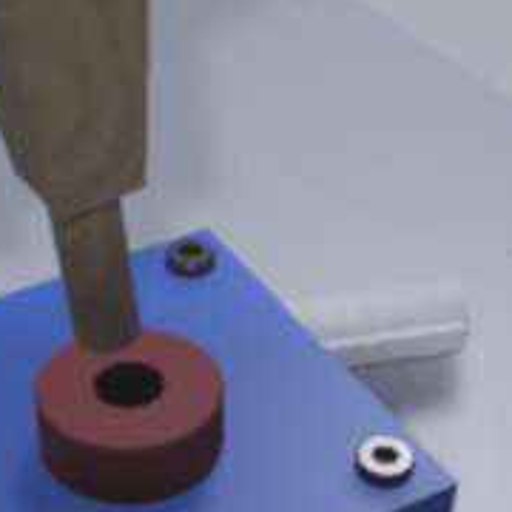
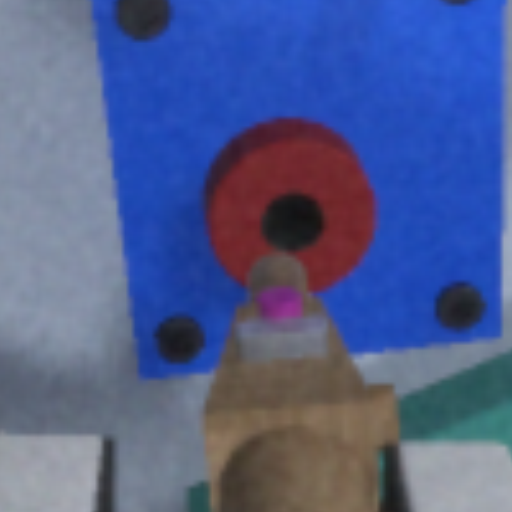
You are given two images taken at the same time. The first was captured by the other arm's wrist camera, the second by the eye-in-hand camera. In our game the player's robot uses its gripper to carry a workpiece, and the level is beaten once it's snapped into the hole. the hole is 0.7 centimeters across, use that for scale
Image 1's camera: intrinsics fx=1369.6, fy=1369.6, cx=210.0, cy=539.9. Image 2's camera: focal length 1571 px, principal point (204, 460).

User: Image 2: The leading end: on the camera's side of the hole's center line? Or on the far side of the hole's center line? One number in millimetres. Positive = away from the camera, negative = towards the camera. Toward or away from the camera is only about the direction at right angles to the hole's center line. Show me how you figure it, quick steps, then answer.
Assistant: Image 2: leading end at (277, 279), hole at (292, 222)
Image 1: leading end at (108, 333), hole at (129, 384)
Let g be the gap along the axis, d the offset away from image 2's camera, and s the offset to the right in image 2
s ≈ -3.4 mm
In image 2 it looks 5.3 mm out along the axis: 0.41 g + 0.91 d + 0.02 s = 5.3
In image 1 it looks 4.9 mm out along the axis: 0.76 g - 0.52 d + 0.39 s = 4.9
Solving: g = 9.3 mm, d = 1.7 mm
Final answer: 1.7
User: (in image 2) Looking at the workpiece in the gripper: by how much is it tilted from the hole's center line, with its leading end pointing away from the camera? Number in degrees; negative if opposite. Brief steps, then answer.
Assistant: Leading end at (277, 279)
30 mm back along its center line: (287, 404)
If it were straight, that would be at (314, 417)
The difference has a component of 19.7 px towards the camera
At about 9.22 px/mm, that's 19.7 / 9.22 = 2.1 mm
Its rear end leans asin(2.1 / 30) = 4° that way, so its leading end points away from the camera
Final answer: 4
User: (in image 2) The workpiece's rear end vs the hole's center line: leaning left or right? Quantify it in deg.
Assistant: 4° left
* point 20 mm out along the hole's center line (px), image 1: (120, 216)
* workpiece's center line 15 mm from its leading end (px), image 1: (82, 196)
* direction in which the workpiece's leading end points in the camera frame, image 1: [0.09, 0.68, 0.73]
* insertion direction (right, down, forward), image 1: [-0.01, 0.68, 0.74]
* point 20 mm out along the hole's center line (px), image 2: (317, 300)
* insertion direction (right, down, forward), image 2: [-0.08, -0.53, 0.85]
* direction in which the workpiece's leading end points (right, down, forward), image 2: [0.01, -0.49, 0.87]
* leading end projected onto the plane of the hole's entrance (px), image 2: (267, 244)
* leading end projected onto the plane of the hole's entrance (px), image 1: (112, 407)
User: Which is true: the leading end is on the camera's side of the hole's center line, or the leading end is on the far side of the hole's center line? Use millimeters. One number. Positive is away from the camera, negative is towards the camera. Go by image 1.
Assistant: -3.4
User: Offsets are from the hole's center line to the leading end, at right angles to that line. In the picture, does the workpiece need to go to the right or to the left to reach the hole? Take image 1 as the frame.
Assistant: It needs to go to the right.
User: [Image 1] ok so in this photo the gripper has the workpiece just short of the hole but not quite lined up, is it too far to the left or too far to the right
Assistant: too far to the left
